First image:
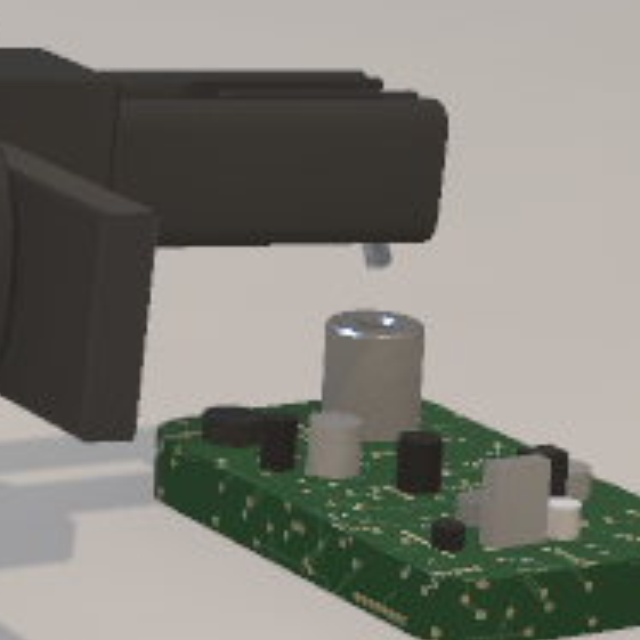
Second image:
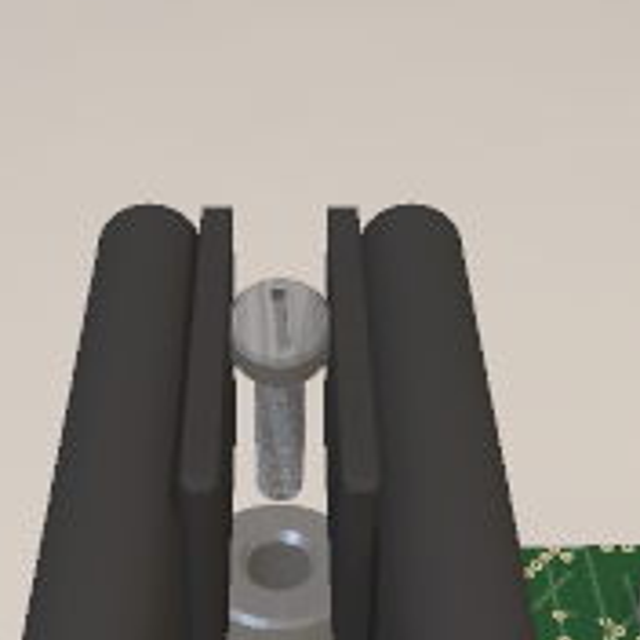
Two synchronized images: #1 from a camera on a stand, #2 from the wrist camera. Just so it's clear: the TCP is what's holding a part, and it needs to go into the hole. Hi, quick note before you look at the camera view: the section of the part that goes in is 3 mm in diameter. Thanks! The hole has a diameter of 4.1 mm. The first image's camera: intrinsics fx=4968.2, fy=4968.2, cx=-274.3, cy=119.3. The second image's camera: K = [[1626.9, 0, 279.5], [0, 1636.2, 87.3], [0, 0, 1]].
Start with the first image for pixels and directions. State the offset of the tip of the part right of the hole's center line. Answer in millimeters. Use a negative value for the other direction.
0

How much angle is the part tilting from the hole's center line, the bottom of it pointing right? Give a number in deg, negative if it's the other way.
15

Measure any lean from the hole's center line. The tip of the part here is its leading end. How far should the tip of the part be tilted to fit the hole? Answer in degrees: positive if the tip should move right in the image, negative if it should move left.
-15°

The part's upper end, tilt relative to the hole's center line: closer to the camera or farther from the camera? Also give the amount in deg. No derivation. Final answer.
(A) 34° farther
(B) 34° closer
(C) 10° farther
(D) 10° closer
D

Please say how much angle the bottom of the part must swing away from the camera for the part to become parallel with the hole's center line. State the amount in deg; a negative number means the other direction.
-10
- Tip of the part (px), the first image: [379, 263]
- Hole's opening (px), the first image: [375, 322]
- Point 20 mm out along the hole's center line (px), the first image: [386, 142]
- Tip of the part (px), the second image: [280, 481]
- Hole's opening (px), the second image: [279, 559]
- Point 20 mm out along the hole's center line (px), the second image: [280, 306]
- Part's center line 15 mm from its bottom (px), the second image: [280, 346]
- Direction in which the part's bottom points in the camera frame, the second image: [0.00, 0.67, 0.74]
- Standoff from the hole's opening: 7 mm
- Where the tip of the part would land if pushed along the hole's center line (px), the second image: [279, 559]
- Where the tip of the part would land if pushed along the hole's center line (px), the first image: [376, 322]
